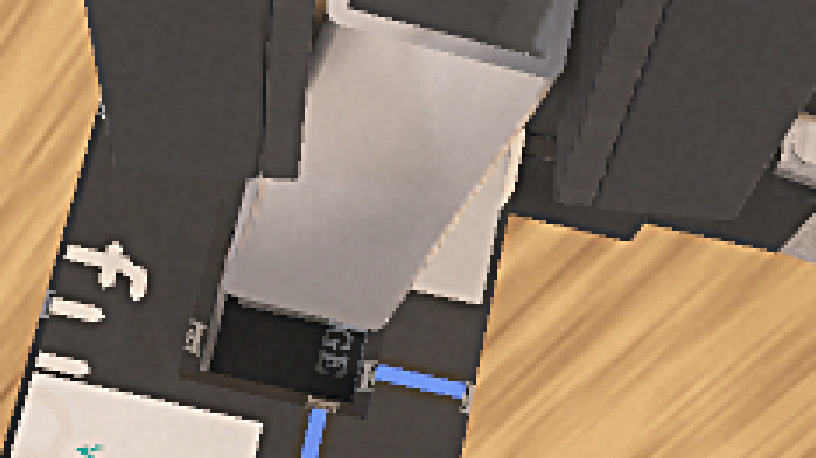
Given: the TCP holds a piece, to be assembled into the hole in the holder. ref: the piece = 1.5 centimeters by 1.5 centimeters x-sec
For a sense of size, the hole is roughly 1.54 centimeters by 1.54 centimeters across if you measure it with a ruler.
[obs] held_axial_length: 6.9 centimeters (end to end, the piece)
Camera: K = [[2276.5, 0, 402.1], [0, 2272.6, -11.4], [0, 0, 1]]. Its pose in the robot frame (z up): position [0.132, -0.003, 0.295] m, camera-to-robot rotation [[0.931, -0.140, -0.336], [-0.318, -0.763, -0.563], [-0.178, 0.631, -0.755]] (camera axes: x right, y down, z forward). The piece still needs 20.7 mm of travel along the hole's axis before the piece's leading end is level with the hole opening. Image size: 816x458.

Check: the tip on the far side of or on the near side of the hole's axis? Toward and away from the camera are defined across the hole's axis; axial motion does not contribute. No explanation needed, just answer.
far side
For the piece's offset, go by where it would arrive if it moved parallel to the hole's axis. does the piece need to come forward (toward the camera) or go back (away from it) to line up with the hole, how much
forward, 2 mm
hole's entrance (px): [292, 306]
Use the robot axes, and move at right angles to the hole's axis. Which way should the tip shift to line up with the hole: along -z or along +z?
+z
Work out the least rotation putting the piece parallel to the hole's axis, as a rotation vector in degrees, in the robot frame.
[-1, -2, 5]
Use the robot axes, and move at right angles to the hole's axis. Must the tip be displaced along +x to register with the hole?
no
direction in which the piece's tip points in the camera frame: [-0.16, 0.36, 0.92]
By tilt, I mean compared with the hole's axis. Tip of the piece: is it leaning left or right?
Left.
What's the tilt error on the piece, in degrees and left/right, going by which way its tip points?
5° left
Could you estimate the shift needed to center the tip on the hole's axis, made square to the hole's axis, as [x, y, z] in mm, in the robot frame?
[-1.6, 0.1, 1.5]
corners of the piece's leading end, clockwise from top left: [258, 135], [418, 175], [384, 332], [220, 292]
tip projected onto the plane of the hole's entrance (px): [311, 294]
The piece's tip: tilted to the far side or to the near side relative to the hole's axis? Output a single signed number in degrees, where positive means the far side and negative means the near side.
1
